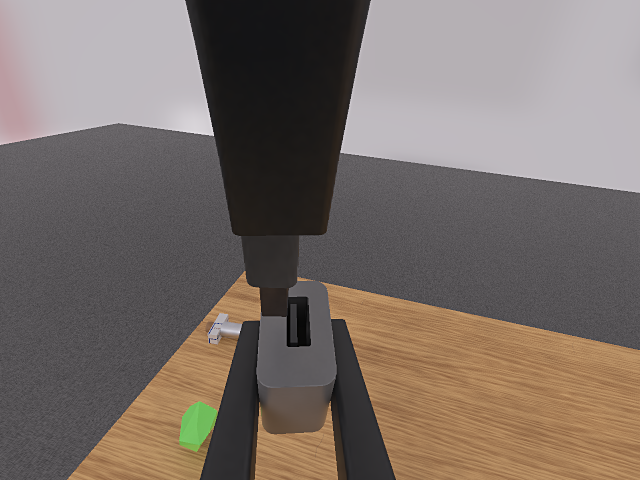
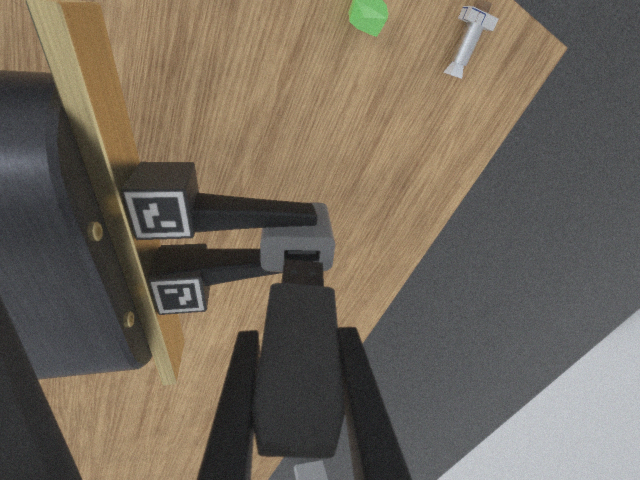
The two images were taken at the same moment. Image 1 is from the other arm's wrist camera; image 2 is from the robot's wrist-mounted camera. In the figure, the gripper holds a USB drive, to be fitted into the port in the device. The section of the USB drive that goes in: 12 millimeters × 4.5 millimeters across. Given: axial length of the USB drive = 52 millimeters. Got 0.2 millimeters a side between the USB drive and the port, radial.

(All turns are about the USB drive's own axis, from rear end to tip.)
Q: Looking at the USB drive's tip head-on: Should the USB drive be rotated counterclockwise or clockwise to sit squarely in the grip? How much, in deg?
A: clockwise, 4°
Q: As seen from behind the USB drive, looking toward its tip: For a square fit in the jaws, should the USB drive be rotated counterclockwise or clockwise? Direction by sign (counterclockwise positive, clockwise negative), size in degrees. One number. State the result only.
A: +4
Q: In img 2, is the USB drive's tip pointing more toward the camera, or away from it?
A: away
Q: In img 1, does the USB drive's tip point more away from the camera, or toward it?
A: away
